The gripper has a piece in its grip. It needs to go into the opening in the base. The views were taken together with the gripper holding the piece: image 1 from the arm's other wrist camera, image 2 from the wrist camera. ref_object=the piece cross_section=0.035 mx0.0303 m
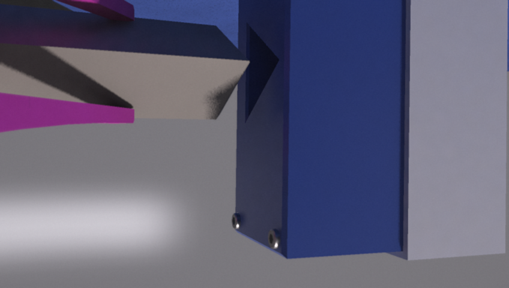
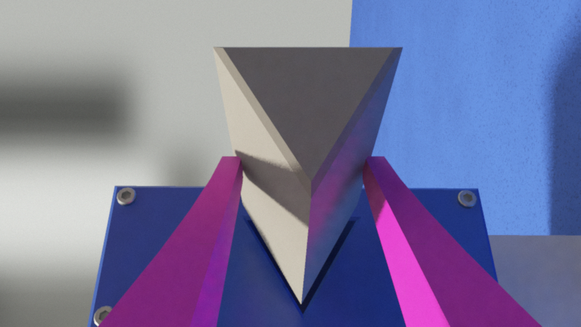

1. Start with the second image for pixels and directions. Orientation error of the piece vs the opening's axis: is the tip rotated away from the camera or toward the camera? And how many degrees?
away, 5°
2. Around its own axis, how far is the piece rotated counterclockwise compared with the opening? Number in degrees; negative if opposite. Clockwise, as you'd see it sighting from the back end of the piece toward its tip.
0
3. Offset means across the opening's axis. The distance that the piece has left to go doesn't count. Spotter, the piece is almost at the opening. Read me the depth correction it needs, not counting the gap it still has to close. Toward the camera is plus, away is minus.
-1 mm
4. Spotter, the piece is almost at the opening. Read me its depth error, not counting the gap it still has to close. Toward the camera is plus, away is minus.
+1 mm
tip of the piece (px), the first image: (229, 69)
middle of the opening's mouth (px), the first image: (255, 68)
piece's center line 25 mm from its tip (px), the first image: (159, 64)
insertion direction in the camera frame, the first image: [0.94, 0.02, 0.34]
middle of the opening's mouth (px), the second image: (302, 248)
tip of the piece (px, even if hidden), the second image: (300, 237)
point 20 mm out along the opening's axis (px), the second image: (304, 220)
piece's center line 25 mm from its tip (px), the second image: (302, 204)
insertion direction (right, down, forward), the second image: [-0.02, 0.53, 0.85]
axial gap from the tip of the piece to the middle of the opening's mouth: 10 mm
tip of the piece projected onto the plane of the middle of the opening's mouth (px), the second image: (299, 250)
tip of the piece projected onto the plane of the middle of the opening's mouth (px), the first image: (256, 71)
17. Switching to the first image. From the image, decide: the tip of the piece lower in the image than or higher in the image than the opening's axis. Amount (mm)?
lower, 1 mm
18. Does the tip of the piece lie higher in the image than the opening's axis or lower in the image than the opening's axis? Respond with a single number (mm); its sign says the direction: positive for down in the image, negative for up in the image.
1
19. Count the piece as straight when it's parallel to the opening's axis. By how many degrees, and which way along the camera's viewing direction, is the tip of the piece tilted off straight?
5° away from the camera
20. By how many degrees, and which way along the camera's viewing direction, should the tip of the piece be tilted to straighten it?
5° toward the camera
